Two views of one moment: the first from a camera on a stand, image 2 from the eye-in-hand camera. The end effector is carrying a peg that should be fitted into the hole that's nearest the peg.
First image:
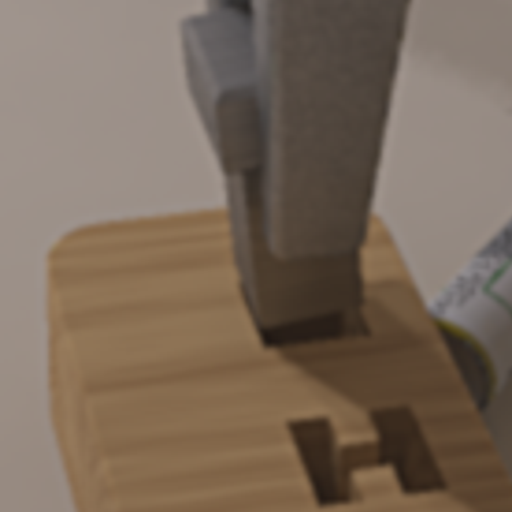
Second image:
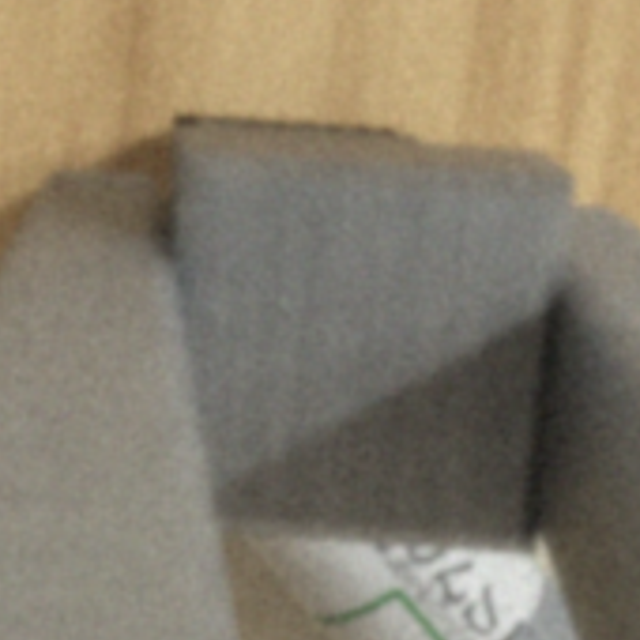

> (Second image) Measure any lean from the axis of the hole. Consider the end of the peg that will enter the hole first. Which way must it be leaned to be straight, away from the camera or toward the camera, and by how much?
Toward the camera, 6.4°

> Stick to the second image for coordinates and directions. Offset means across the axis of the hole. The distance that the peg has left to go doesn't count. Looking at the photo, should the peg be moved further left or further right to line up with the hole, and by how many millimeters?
Further left, 1.1 mm

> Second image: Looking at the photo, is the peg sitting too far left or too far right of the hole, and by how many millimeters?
Too far right, 1.1 mm

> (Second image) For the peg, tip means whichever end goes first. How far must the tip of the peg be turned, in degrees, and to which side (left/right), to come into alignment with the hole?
2.3 degrees, right
